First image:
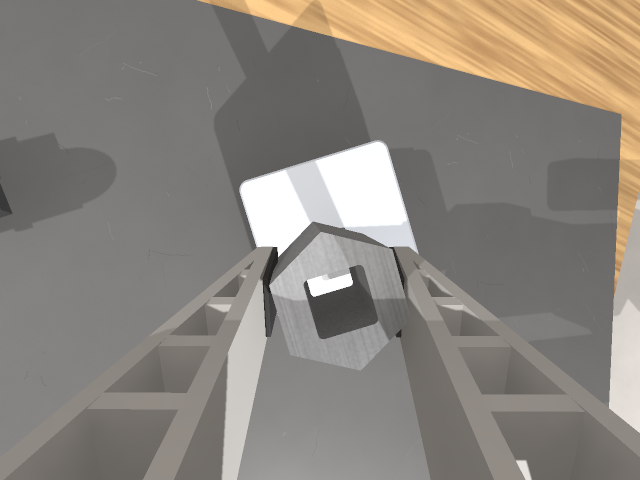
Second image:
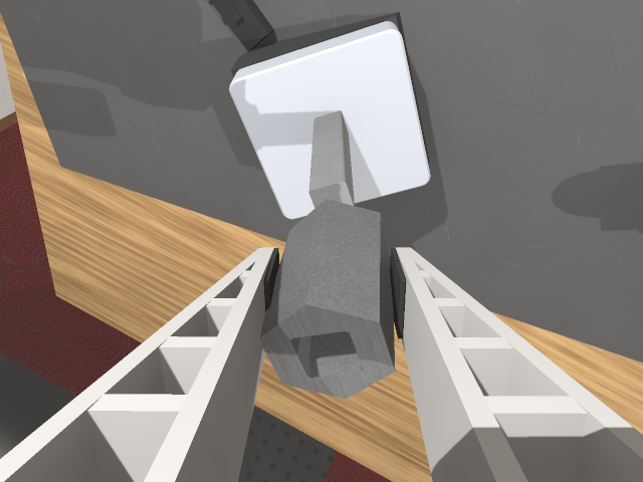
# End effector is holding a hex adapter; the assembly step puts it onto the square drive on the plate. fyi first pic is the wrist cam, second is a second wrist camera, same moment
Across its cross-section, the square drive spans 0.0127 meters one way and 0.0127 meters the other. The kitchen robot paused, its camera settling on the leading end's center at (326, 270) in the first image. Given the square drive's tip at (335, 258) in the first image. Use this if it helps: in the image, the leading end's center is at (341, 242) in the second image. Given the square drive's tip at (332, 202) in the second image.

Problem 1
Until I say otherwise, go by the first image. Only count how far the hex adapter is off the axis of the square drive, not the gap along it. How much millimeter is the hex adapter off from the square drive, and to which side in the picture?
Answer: 2.4 mm to the left
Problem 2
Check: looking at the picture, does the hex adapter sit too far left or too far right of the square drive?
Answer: Too far left
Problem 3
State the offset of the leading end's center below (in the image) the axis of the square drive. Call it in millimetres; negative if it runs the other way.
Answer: 0.6
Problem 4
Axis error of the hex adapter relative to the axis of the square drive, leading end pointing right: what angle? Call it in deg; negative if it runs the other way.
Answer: -5
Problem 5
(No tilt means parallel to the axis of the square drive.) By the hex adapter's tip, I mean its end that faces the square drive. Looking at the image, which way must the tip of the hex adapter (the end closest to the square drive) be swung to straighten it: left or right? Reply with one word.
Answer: right
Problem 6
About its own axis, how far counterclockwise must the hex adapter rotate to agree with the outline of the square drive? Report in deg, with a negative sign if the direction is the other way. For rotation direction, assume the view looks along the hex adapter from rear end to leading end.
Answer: 1
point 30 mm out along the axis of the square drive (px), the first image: (334, 271)
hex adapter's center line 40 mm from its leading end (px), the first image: (340, 300)
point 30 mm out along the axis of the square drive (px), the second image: (332, 258)
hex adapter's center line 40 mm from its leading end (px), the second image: (328, 348)
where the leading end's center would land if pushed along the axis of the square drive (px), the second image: (339, 200)
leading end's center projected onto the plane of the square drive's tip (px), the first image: (328, 260)
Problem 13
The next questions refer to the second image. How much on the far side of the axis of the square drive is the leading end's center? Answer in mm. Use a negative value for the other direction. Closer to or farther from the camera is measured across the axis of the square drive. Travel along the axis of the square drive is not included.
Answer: -0.5
